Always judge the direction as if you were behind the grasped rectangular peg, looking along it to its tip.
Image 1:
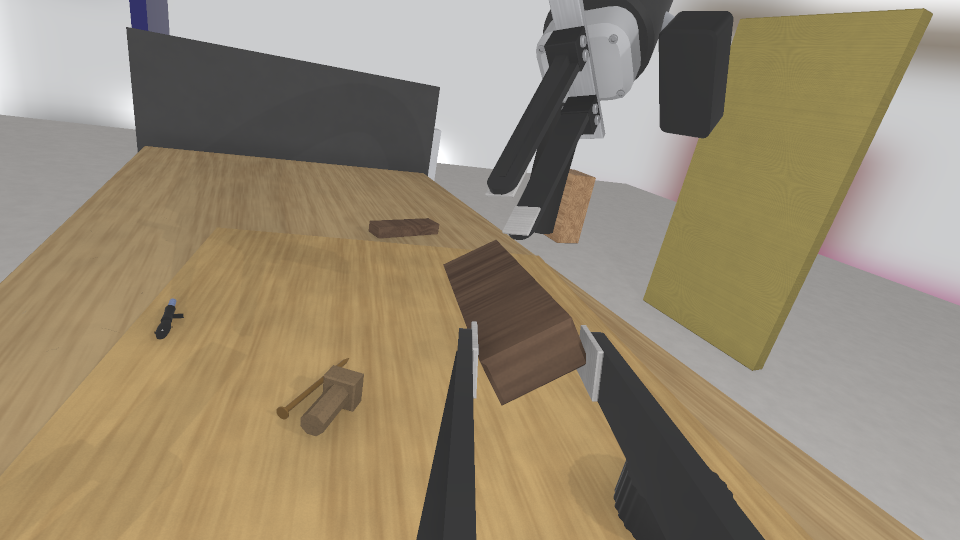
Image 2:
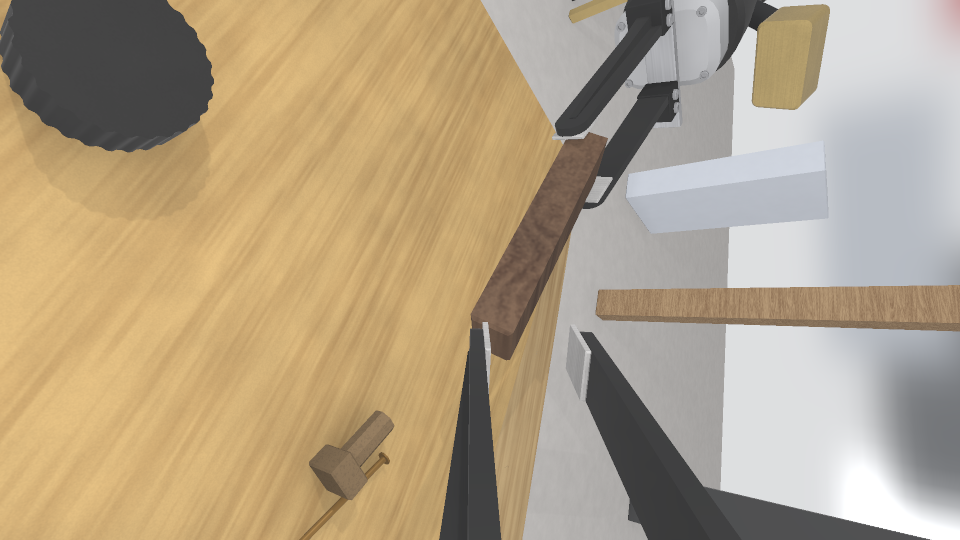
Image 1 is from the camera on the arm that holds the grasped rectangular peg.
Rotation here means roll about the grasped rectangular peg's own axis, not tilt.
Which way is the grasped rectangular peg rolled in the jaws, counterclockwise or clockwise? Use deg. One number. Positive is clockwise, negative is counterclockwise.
-26
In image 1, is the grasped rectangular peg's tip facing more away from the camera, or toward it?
Away
